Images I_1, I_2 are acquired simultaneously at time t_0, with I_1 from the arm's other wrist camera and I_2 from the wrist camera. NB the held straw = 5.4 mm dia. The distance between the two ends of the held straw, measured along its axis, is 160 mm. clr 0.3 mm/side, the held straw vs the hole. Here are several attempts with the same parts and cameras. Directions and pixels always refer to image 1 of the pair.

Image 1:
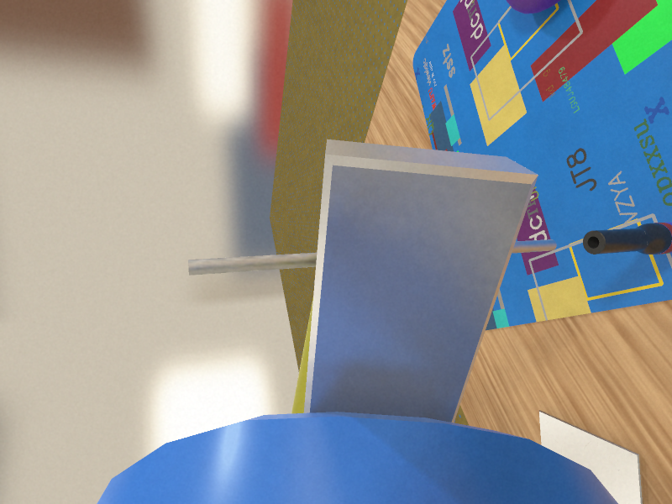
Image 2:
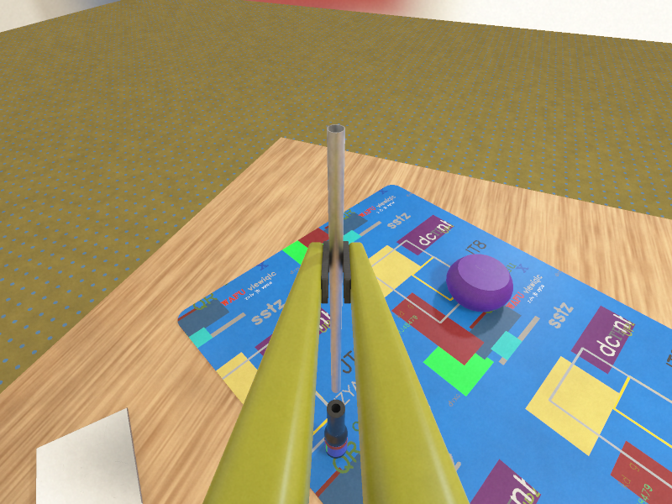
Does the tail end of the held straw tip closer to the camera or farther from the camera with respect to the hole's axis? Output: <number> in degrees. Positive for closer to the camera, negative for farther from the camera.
0
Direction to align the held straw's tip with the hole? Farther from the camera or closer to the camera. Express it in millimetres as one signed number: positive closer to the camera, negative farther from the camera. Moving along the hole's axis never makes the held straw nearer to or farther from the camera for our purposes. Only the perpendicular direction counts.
0.0
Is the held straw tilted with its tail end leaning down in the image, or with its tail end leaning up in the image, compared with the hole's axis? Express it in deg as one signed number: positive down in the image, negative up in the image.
0
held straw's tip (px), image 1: [551, 245]
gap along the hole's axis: 26.7 mm

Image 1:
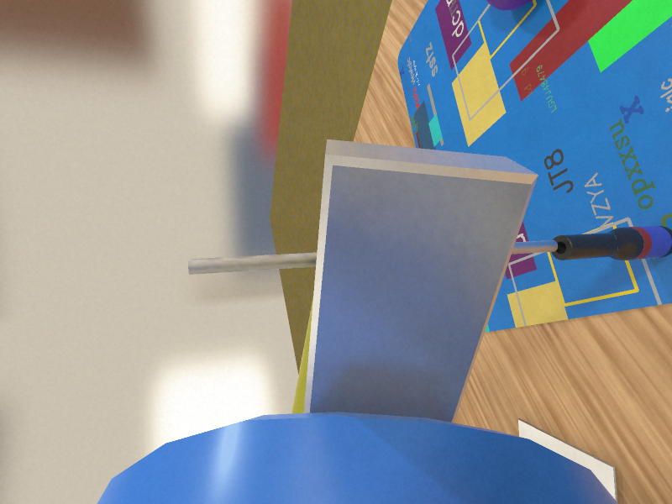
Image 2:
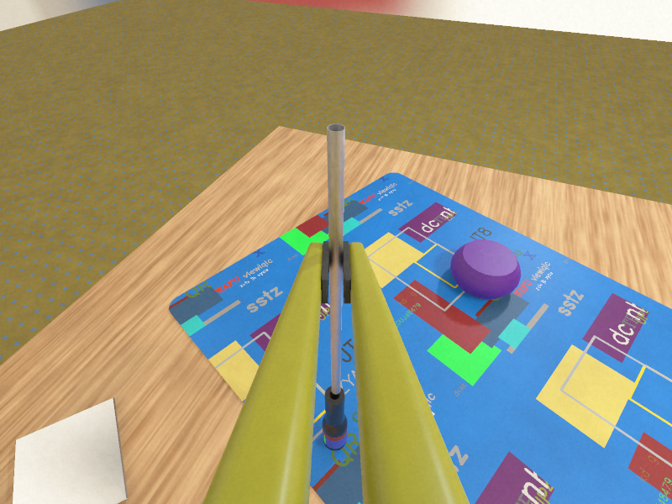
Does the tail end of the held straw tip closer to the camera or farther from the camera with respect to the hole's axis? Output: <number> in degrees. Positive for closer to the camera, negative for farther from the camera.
0
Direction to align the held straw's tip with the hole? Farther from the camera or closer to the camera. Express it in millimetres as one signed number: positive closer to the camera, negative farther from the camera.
0.5
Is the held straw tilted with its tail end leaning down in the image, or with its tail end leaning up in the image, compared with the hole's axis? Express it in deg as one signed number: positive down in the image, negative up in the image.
0
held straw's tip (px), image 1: [552, 245]
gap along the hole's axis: 3.9 mm
